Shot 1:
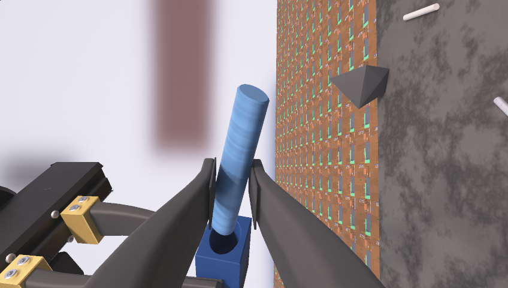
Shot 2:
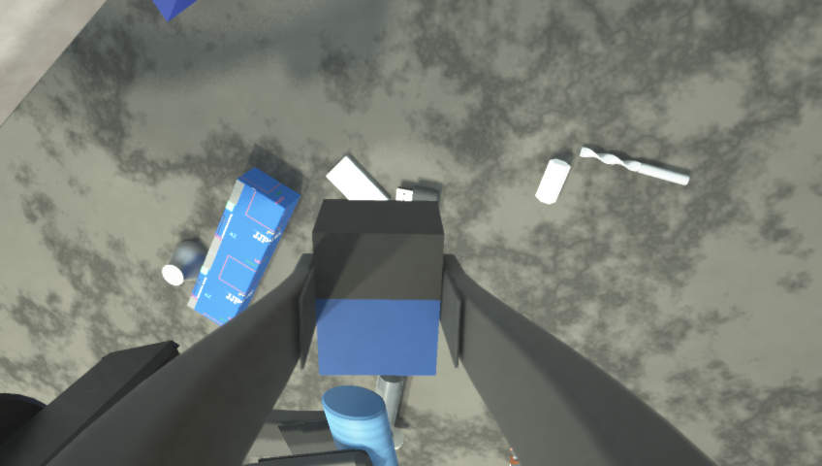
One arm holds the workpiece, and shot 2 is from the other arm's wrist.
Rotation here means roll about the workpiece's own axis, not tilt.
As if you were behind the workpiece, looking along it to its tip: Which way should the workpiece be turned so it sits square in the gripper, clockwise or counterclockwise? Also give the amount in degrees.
Clockwise, 11°

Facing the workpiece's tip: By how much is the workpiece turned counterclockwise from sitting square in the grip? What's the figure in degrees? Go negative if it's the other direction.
-11

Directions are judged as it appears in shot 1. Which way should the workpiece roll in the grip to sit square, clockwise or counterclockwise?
Clockwise
